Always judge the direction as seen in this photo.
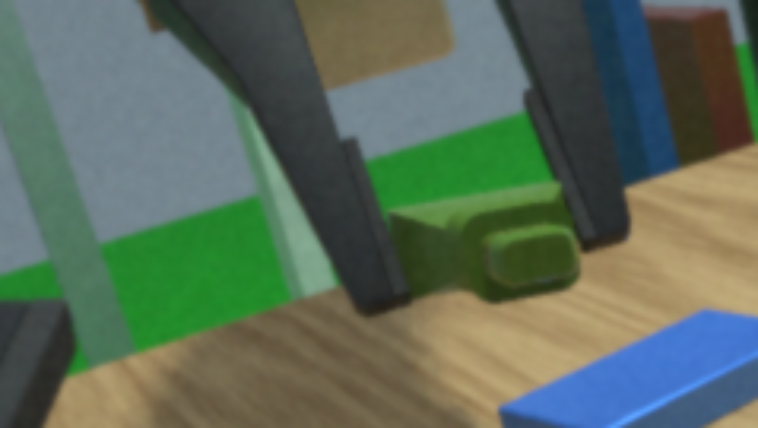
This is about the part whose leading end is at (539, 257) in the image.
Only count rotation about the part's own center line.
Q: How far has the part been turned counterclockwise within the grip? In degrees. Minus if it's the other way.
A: -6

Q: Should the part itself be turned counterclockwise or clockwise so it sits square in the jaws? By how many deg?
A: counterclockwise, 6°
